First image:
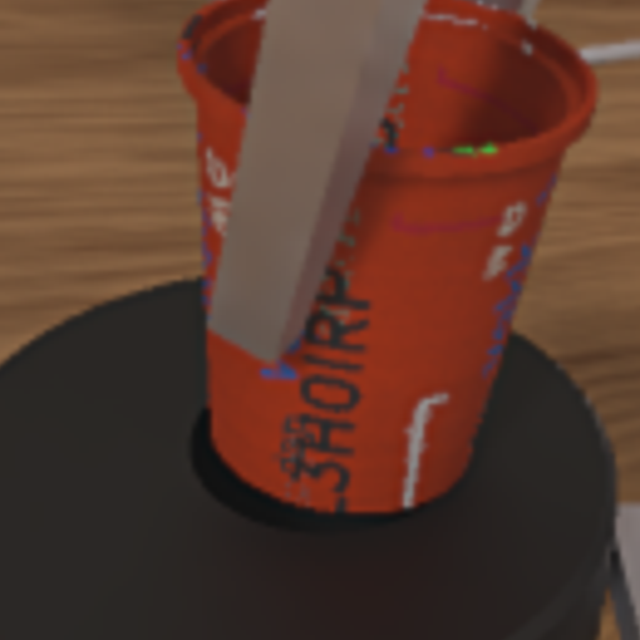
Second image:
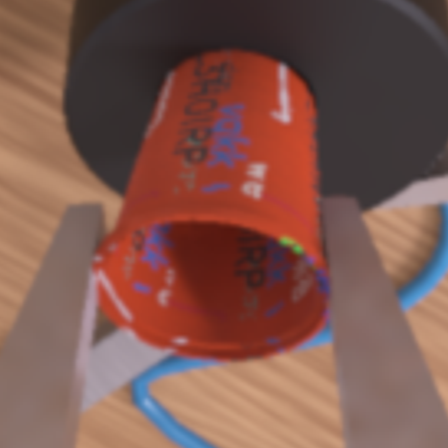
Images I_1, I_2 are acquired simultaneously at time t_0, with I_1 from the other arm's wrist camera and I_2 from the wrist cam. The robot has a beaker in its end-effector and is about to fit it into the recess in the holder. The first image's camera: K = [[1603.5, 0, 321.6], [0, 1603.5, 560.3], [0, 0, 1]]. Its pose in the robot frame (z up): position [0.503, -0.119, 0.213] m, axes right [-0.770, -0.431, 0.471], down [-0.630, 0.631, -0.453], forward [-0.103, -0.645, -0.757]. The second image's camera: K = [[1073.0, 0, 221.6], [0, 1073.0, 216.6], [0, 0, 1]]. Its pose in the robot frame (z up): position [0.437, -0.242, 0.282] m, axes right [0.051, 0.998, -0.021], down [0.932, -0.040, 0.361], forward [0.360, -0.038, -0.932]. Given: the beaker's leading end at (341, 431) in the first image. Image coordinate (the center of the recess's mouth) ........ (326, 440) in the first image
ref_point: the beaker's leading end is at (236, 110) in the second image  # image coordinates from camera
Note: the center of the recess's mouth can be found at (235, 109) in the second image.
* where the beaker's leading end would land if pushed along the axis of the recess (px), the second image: (236, 102)
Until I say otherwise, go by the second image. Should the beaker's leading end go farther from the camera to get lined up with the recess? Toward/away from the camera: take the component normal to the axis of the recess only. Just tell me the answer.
yes
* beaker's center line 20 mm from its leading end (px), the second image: (225, 188)
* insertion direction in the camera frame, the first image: [0.02, 0.72, 0.69]
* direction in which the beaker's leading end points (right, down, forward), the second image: [0.10, -0.76, 0.64]
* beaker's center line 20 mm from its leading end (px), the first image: (361, 276)
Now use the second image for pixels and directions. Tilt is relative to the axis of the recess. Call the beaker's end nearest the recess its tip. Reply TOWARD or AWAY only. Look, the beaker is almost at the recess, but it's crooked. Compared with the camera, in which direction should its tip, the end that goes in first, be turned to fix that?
TOWARD
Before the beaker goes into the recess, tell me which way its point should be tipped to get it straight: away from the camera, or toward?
Toward
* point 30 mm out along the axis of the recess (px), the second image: (238, 236)
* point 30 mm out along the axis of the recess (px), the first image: (320, 211)
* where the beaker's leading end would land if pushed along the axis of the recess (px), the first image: (341, 446)
